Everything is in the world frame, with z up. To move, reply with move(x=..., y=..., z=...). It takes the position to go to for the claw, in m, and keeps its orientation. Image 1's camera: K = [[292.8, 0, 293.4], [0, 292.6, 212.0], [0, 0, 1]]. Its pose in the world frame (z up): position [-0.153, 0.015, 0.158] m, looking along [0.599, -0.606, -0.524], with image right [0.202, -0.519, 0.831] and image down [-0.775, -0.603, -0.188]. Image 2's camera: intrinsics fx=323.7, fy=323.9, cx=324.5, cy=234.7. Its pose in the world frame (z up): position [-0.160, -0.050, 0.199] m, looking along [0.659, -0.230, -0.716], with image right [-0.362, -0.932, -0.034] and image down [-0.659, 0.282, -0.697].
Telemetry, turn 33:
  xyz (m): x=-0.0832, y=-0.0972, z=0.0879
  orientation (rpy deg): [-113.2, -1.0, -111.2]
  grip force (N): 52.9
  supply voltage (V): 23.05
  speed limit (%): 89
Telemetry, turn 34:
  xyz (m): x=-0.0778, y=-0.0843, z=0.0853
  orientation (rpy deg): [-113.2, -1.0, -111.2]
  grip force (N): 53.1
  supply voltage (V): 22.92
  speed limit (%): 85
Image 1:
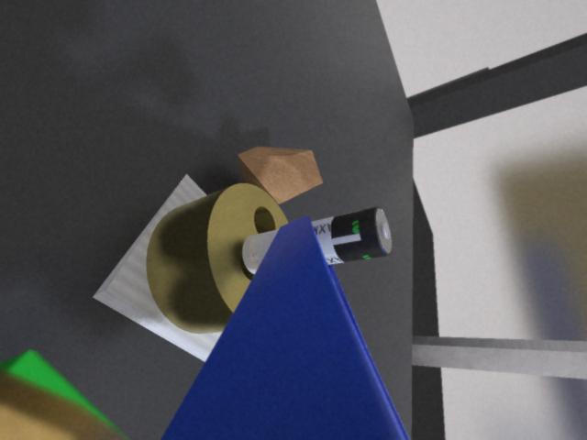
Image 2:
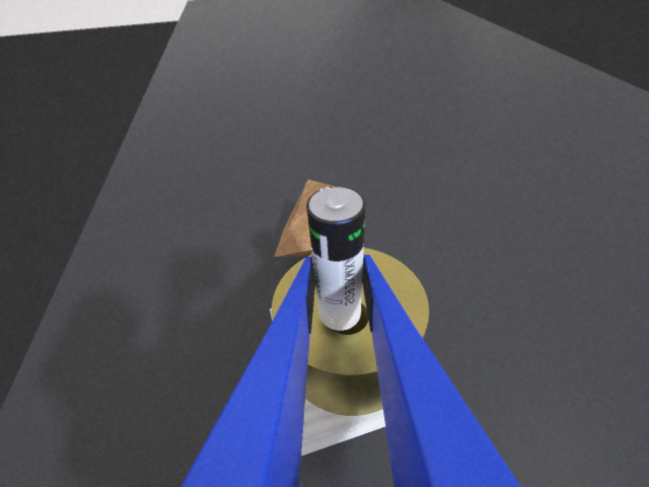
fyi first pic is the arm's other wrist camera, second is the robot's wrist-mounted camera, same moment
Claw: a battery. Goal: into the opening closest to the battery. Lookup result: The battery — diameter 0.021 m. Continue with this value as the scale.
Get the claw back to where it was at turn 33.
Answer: move(x=-0.0832, y=-0.0972, z=0.0879)
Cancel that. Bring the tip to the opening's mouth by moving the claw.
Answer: move(x=-0.0793, y=-0.0877, z=0.0817)
